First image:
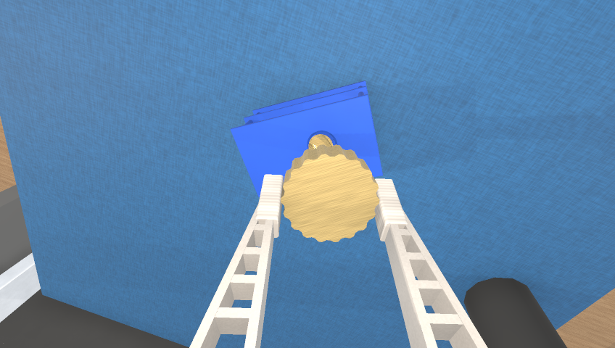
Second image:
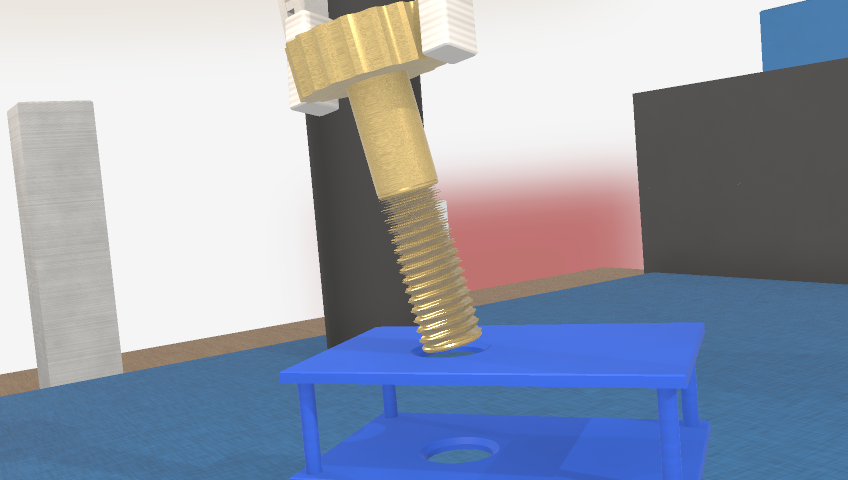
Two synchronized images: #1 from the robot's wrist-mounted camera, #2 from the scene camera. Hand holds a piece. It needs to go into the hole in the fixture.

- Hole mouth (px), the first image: (322, 145)
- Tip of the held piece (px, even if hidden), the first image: (320, 145)
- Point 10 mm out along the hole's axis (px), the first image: (320, 149)
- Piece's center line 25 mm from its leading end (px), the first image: (322, 154)
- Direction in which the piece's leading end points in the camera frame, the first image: [0.00, -0.36, 0.93]
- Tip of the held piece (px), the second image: (452, 342)
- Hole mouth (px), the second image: (450, 348)
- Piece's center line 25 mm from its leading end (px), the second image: (430, 265)
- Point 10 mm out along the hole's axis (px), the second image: (448, 316)
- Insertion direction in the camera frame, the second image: [0.08, 0.99, 0.07]
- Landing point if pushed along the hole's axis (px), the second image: (453, 349)
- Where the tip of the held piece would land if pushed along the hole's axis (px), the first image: (320, 144)
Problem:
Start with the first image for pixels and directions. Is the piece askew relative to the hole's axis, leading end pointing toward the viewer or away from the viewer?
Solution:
Away
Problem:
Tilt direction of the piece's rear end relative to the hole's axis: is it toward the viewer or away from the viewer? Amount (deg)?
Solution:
Toward, 9 degrees
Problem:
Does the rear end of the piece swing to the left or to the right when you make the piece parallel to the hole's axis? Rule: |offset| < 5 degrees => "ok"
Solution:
Left
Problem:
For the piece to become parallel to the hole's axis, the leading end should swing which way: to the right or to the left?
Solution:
Right
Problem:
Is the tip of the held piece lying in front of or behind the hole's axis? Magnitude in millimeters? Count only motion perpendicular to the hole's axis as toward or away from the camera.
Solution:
0 mm
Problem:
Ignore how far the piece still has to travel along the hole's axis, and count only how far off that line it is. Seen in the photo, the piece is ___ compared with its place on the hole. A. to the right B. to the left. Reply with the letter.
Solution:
B
